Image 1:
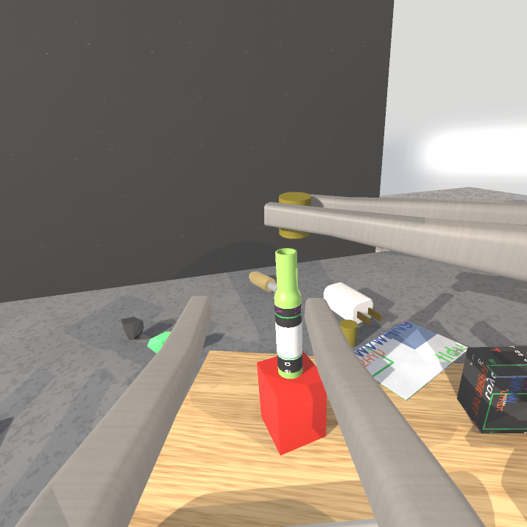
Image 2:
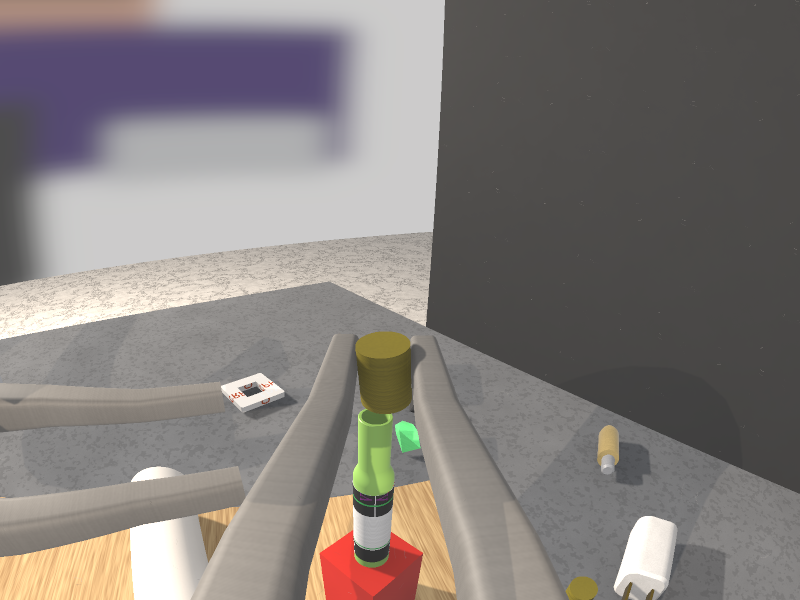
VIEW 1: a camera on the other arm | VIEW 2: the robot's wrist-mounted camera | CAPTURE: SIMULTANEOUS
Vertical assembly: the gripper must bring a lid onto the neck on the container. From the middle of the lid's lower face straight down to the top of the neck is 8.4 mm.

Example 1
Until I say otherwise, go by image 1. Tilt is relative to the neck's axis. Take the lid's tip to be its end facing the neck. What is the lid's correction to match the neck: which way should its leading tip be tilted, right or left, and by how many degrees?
Right, 2 degrees

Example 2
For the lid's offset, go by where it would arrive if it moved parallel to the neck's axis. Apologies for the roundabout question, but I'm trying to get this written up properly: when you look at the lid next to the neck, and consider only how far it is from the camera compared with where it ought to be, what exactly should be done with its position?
Move it closer to the camera

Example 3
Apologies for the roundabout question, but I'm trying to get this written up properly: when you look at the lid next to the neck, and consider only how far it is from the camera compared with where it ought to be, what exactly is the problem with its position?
It's too far from the camera

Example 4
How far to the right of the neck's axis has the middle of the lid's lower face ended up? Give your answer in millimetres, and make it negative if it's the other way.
4.1

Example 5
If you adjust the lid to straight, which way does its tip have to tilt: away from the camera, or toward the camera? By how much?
Toward the camera, 7 degrees

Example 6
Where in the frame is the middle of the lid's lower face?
(294, 233)

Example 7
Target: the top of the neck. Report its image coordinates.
(286, 251)

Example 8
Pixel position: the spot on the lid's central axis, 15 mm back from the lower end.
(294, 202)

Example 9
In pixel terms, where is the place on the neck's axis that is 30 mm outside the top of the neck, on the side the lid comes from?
(283, 187)

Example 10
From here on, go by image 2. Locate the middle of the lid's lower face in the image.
(386, 398)

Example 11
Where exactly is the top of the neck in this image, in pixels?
(375, 416)

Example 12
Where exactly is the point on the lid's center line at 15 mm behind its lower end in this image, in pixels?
(383, 353)

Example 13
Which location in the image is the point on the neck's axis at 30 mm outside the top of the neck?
(379, 323)

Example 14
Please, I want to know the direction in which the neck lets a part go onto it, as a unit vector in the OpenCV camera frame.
[-0.05, 0.95, 0.30]

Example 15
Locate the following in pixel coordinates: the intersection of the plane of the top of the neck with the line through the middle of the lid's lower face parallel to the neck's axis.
(385, 423)

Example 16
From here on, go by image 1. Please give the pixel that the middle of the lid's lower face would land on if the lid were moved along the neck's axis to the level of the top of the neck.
(294, 250)
